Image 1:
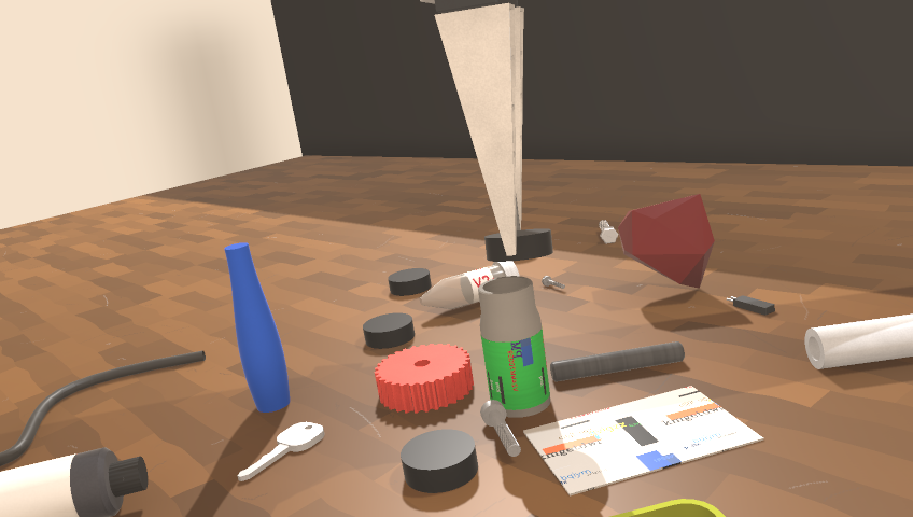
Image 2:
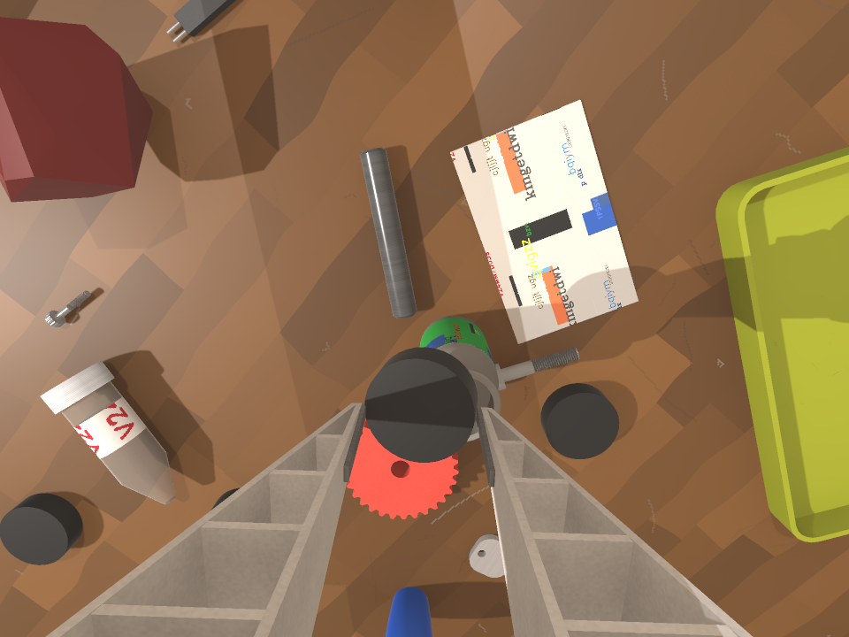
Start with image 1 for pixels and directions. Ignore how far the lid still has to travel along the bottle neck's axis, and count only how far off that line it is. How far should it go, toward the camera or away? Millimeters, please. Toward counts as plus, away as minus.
+11.0 mm
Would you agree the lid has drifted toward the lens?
No
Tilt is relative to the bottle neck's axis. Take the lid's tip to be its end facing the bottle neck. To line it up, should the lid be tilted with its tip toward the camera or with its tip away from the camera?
Tilt it 10° with its tip away from the camera.
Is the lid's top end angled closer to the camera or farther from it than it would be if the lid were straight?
It's angled farther from the camera.
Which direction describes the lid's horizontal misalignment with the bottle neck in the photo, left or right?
Right
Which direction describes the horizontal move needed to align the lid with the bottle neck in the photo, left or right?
Left
